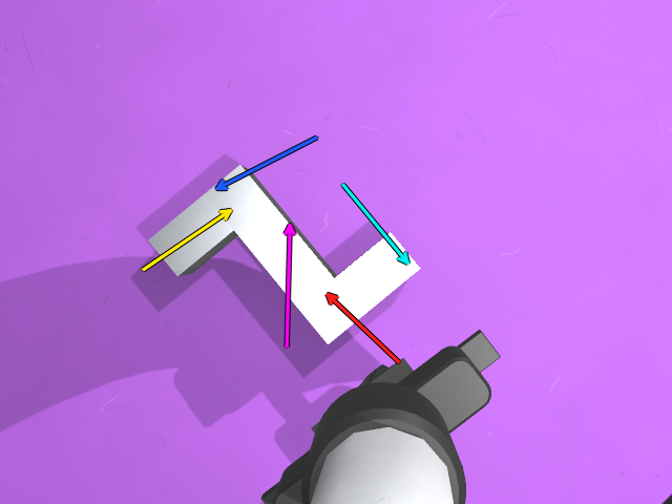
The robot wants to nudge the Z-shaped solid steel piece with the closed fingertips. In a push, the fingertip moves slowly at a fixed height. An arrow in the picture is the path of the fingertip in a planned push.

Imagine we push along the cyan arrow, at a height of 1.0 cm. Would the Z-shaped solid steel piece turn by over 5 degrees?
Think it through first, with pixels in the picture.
The push goes from (343, 184) to (407, 262).
In the picture, it goes mostly down.
The center of mass is at (287, 253).
The push's line passes right of the center of mass.
Pushing down, right of the center of mass, turns it clockwise.
Answer: Yes.
